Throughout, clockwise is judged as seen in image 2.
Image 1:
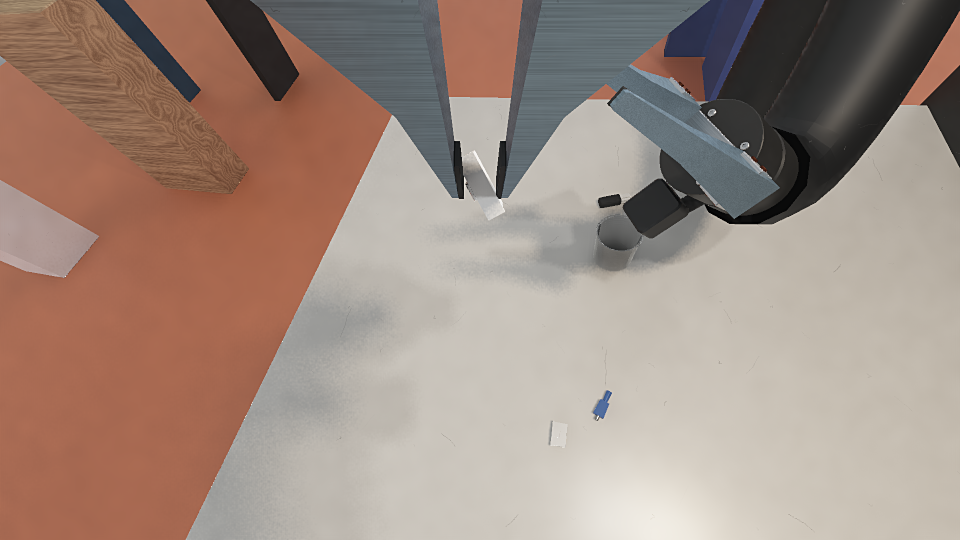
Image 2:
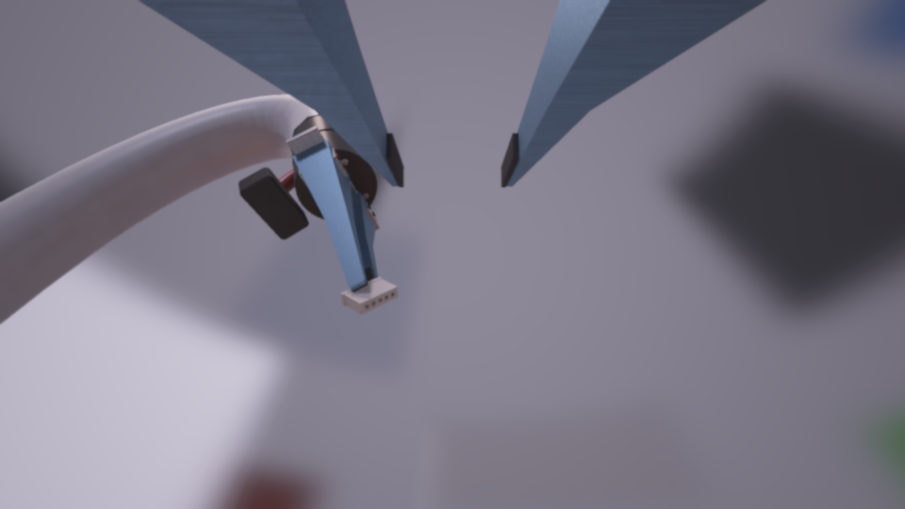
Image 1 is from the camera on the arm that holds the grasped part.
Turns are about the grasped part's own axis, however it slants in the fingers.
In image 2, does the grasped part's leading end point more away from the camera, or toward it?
Toward

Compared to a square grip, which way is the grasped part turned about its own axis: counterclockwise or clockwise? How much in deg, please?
29° clockwise

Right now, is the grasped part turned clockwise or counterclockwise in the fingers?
Clockwise
